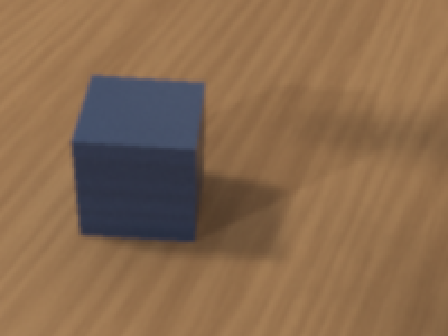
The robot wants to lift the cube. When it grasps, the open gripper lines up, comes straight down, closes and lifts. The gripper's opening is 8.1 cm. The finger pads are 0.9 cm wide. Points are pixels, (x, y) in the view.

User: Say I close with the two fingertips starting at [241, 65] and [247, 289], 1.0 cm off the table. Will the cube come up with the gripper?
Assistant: No.
